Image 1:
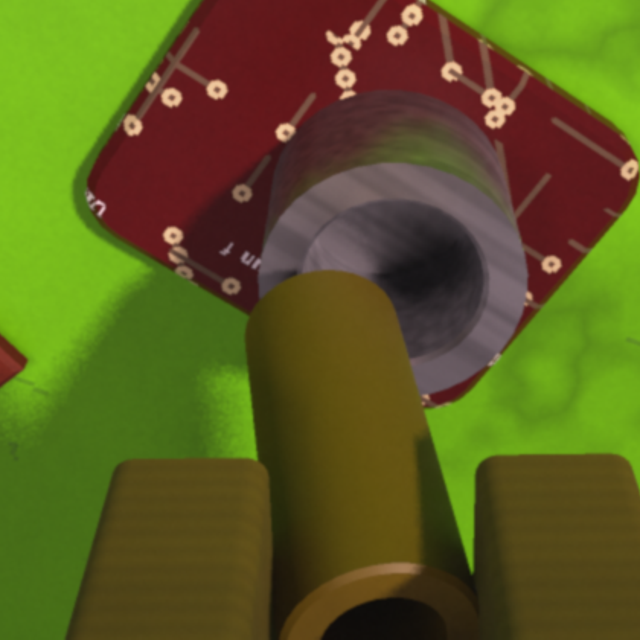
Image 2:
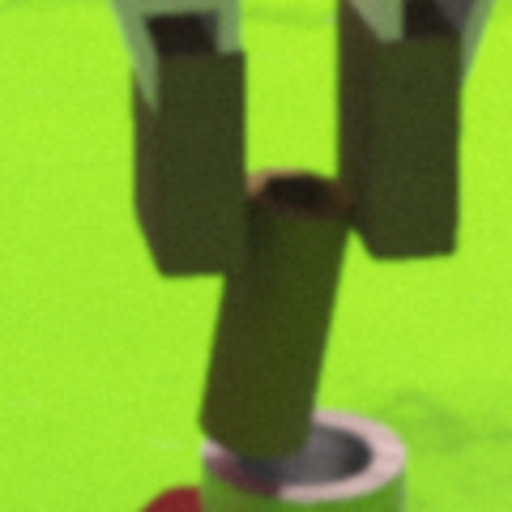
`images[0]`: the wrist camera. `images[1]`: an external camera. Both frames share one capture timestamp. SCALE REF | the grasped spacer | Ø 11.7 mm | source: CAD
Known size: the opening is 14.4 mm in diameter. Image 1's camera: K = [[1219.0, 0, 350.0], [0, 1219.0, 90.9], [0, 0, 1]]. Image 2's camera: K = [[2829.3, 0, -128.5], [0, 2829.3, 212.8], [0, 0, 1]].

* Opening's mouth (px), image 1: [392, 285]
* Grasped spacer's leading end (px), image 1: [321, 333]
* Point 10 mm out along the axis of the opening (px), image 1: [396, 357]
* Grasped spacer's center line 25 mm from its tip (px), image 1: [375, 603]
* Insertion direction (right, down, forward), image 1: [0.01, -0.36, 0.93]
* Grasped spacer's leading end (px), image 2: [253, 428]
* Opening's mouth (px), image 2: [302, 452]
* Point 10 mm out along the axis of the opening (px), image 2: [302, 366]
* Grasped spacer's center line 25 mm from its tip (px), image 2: [293, 215]
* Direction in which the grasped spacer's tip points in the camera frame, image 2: [-0.10, 0.88, 0.46]
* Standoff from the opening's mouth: 4 mm
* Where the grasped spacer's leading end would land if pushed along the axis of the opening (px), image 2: [253, 464]
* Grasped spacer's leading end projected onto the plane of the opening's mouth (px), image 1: [323, 305]
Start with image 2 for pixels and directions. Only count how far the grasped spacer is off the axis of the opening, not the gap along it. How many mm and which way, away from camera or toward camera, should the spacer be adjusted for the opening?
3 mm away from the camera.
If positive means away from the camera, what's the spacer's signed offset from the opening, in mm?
-3 mm
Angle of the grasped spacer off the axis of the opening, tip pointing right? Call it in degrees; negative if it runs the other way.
-10
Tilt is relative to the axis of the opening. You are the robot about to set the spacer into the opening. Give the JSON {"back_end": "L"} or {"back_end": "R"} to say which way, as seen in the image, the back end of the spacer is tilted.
{"back_end": "R"}
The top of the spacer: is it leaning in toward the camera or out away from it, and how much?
In toward the camera, 4 degrees
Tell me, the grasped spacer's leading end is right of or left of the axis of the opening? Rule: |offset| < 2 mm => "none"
Left
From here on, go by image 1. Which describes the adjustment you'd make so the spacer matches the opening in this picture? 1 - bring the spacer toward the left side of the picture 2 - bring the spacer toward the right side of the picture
2
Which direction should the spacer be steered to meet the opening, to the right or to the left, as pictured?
It should be steered to the right.
